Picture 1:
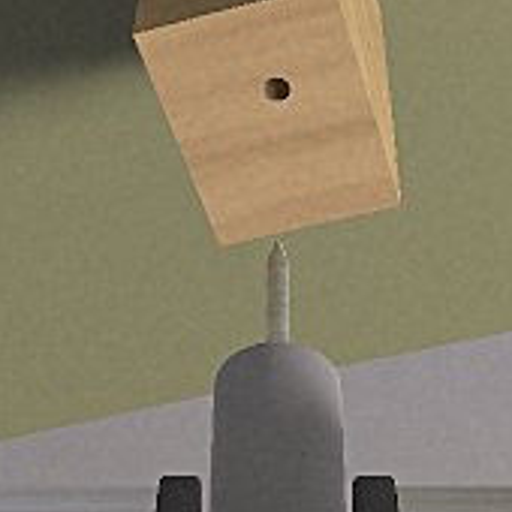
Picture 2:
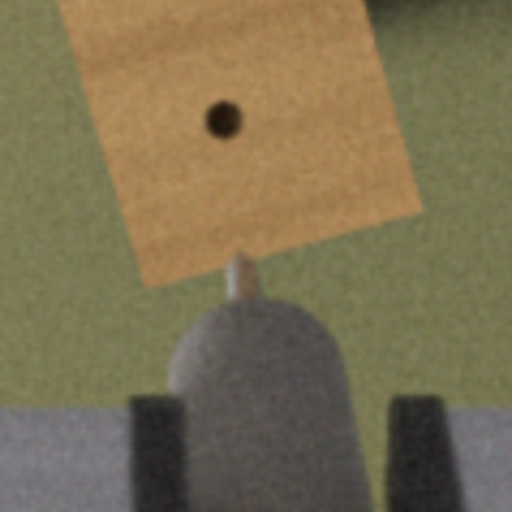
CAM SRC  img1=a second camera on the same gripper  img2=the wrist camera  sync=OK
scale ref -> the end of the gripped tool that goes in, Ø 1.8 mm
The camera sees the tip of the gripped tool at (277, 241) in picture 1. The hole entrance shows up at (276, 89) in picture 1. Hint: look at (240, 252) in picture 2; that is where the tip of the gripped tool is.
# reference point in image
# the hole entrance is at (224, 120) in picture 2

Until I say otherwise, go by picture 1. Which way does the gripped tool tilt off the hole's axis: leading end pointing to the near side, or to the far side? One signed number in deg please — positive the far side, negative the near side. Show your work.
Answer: If it were straight, the gripped tool would be seen about 38° from end-on
It's seen about 38° from end-on
Its rear end leans 38 - 38 = 0°
Answer: 0
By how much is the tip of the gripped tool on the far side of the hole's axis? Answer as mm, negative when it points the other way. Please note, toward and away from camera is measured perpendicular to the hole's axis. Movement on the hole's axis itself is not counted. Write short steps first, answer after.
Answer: Picture 1: leading end at (277, 241), hole at (276, 89)
Picture 2: leading end at (240, 252), hole at (224, 120)
Let g be the gap along the axis, d the offset away from picture 1's camera, and s the offset to the right in picture 1
s ≈ 0.1 mm
In picture 1 it looks 12.3 mm out along the axis: 0.54 g + 0.84 d = 12.3
In picture 2 it looks 7.4 mm out along the axis: 0.34 g - 0.93 d - 0.13 s = 7.4
Solving: g = 22.4 mm, d = 0.2 mm
Answer: 0.2
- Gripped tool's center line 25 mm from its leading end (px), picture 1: (277, 469)
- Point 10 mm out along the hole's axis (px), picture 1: (276, 151)
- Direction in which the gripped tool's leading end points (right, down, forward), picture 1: [0.00, -0.75, 0.66]
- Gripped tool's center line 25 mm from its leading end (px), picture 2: (267, 451)
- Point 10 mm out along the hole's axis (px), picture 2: (231, 177)
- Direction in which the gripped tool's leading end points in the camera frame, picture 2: [0.00, -0.18, 0.98]
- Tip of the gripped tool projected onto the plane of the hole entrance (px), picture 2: (222, 116)
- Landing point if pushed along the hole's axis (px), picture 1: (277, 91)
